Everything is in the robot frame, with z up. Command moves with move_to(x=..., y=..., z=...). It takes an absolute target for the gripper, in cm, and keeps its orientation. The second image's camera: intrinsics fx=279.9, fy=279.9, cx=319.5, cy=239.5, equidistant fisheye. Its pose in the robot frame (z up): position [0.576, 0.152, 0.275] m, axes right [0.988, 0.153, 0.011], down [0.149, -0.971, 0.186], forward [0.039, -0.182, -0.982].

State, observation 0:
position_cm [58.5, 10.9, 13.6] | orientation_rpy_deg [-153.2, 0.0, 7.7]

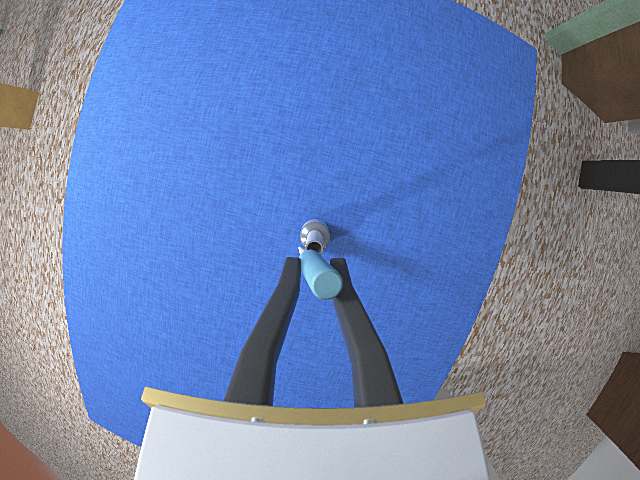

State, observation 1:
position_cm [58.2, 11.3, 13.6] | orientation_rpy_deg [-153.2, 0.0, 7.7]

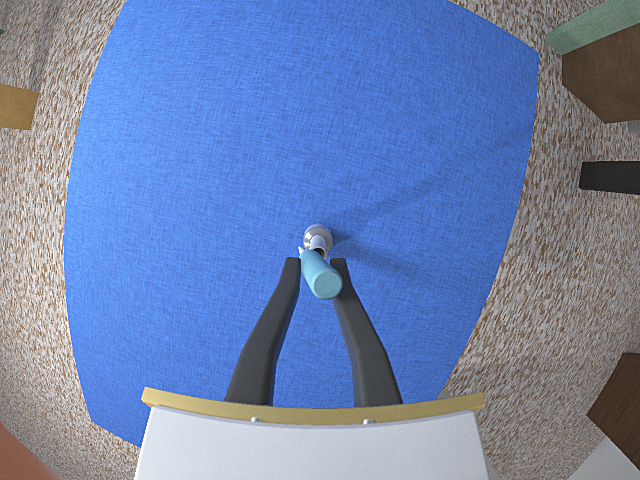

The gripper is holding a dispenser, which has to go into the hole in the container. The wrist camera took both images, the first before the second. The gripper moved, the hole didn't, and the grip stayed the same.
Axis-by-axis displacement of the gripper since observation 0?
[-0.3, 0.4, 0.0]
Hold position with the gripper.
move_to(x=58.2, y=11.3, z=13.6)
